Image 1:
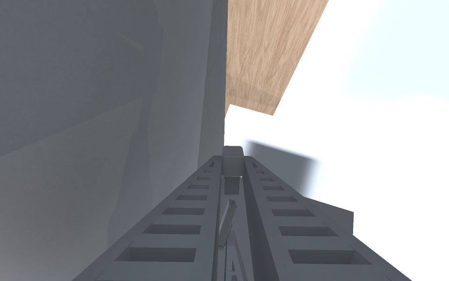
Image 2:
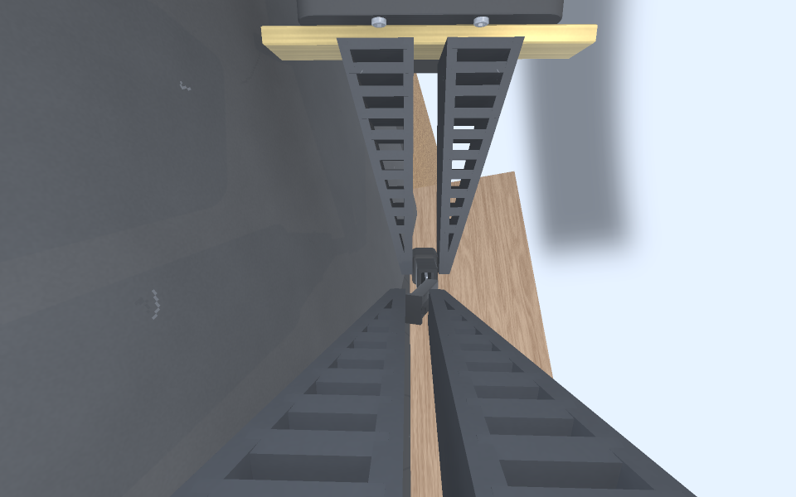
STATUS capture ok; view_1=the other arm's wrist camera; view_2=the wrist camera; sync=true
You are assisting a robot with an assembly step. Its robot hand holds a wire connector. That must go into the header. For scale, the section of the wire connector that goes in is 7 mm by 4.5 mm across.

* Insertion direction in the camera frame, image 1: [0.02, -0.93, -0.36]

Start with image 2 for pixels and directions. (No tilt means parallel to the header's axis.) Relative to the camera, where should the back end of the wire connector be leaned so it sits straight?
Away from the camera

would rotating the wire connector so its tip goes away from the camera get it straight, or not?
no
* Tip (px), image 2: [432, 288]
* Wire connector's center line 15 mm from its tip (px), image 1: [225, 225]
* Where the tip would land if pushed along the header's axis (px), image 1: [233, 190]
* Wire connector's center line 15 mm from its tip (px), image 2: [423, 298]
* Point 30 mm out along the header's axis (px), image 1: [230, 230]
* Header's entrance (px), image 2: [427, 281]

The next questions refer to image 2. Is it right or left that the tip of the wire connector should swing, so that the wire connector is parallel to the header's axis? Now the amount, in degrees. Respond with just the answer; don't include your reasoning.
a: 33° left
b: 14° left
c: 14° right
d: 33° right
b
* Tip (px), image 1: [233, 202]
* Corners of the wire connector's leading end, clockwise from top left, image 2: [426, 278], [438, 279], [437, 298], [425, 297]
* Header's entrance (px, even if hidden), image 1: [231, 189]

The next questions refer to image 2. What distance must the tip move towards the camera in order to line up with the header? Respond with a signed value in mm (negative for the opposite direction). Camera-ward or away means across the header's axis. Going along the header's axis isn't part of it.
-0.3

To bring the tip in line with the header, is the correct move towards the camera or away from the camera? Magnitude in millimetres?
0.3 mm away
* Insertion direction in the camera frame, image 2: [0.00, -0.28, 0.96]
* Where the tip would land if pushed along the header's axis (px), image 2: [430, 279]
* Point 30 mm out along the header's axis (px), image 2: [434, 317]
